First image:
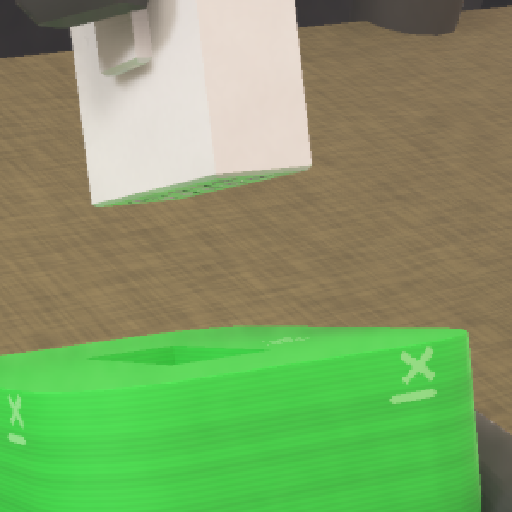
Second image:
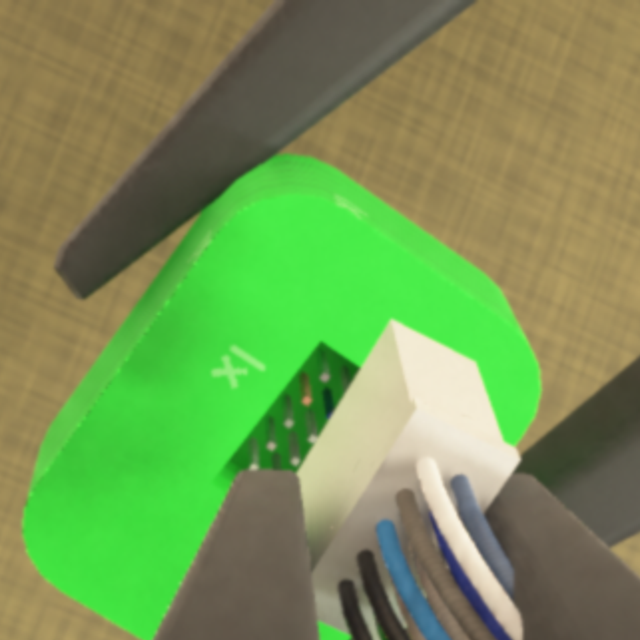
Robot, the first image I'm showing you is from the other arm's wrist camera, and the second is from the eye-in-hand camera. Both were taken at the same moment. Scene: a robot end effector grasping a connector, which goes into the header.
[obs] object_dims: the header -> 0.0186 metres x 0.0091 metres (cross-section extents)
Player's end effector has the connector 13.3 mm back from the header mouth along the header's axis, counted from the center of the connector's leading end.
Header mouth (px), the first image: (172, 354)
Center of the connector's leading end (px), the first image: (195, 190)
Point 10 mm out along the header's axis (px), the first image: (159, 238)
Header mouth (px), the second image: (301, 437)
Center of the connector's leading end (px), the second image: (380, 422)
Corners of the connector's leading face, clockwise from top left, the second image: (390, 318), (474, 360), (371, 521), (290, 482)
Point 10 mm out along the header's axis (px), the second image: (306, 480)
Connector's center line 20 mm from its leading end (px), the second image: (400, 529)
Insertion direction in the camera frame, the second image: [0.01, -0.43, 0.90]
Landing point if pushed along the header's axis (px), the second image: (367, 369)
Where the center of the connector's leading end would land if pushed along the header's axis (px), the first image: (213, 359)

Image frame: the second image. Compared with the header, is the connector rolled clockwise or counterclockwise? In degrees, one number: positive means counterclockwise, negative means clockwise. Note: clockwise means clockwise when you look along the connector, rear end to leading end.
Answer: 7

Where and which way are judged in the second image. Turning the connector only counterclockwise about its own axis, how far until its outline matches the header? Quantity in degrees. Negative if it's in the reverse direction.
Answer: -7

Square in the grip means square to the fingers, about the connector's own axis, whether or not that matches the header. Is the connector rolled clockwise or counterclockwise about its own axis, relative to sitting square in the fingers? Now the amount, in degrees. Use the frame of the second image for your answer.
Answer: Clockwise, 27 degrees

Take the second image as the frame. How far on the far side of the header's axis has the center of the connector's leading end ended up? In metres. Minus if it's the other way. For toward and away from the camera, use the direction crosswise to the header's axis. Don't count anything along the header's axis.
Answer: -0.0060

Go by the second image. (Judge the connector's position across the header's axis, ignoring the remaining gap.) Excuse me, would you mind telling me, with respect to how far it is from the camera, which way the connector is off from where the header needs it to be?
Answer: Too near the camera

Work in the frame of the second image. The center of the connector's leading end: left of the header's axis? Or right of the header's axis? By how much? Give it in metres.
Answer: Right, 0.0075 m

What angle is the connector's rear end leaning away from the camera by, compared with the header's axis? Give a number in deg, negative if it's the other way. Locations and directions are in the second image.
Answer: 1

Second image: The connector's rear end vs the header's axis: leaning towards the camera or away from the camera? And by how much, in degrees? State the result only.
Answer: Away, 1 degree

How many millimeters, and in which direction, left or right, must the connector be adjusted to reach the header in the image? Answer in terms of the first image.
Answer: 3.3 mm, left

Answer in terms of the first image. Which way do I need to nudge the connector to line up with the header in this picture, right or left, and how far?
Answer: Left, 3.3 mm
